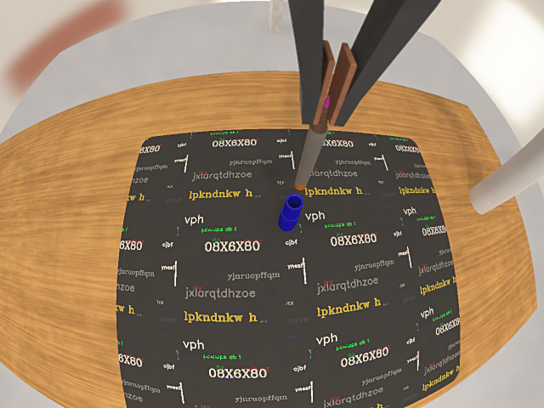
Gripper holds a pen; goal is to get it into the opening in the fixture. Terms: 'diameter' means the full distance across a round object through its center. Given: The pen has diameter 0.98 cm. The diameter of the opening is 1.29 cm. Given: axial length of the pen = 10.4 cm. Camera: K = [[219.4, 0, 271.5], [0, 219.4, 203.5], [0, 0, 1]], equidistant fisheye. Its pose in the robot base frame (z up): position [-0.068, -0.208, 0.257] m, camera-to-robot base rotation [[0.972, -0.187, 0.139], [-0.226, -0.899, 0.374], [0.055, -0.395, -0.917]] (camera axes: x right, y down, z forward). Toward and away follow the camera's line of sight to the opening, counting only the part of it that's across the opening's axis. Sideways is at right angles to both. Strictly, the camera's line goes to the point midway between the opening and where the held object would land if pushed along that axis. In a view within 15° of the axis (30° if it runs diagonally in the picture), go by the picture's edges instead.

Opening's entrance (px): (294, 201)
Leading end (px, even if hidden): (300, 185)
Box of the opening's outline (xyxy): [288, 195, 301, 207]
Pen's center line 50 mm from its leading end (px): (309, 156)
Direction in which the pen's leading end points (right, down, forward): [0.00, 0.28, 0.96]
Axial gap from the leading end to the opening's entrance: 31.4 mm
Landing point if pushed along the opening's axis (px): (294, 200)

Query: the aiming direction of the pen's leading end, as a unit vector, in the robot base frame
[0.08, 0.11, -0.99]

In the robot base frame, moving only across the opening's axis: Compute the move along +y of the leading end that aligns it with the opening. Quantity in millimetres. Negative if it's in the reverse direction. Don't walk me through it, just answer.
-0.9

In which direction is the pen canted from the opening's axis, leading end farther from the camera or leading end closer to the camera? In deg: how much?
Farther, 8°

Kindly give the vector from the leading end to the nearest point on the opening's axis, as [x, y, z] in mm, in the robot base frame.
[0.0, -0.9, 0.0]
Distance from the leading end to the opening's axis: 0.9 mm
